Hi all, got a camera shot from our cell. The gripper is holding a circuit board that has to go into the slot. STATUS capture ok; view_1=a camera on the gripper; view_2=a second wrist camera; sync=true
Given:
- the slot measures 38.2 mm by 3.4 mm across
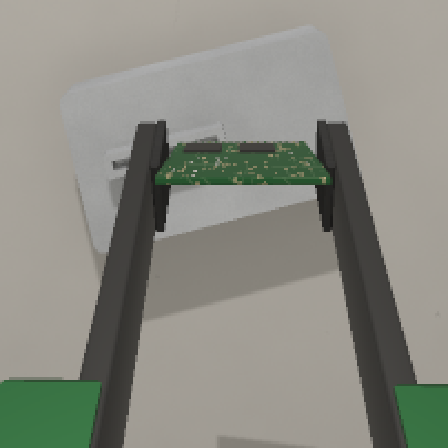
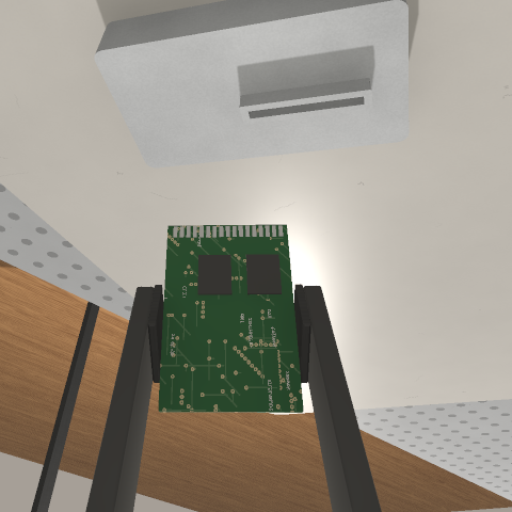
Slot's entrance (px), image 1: x=165, y=153
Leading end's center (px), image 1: x=241, y=144
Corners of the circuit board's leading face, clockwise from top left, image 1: x=179, y=141, x=304, y=141, x=304, y=147, x=179, y=147
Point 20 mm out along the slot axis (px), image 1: x=163, y=174
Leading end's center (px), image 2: x=227, y=225
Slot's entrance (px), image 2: x=305, y=108
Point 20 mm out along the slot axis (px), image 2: x=307, y=151
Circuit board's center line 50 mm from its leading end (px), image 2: x=230, y=408
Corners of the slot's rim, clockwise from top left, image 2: x=248, y=111, x=363, y=96, x=364, y=104, x=250, y=118
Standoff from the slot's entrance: 38.6 mm
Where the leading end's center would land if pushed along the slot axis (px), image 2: x=234, y=137
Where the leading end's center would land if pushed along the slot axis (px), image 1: x=232, y=108
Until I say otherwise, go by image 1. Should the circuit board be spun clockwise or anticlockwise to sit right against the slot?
anticlockwise
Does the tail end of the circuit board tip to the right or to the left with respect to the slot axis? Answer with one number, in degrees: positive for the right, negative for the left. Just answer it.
-4
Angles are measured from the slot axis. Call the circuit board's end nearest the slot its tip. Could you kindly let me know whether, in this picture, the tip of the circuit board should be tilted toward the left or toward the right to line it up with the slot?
The tip should be tilted toward the left.
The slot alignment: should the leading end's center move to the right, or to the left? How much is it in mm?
Left, 24.3 mm
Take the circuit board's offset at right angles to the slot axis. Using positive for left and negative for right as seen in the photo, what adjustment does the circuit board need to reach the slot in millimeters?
+24.3 mm
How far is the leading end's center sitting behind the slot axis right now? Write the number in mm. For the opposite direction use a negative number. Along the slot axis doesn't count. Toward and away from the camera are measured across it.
-14.4
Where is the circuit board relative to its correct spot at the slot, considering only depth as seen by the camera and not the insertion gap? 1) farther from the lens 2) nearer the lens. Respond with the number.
2
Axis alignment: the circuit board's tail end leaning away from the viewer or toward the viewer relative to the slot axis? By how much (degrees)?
Toward, 10 deg
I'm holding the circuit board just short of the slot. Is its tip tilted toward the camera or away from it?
Away from the camera.
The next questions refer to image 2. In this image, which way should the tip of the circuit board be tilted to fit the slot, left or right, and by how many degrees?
Right, 4 degrees
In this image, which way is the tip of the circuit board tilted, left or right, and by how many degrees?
Left, 4 degrees
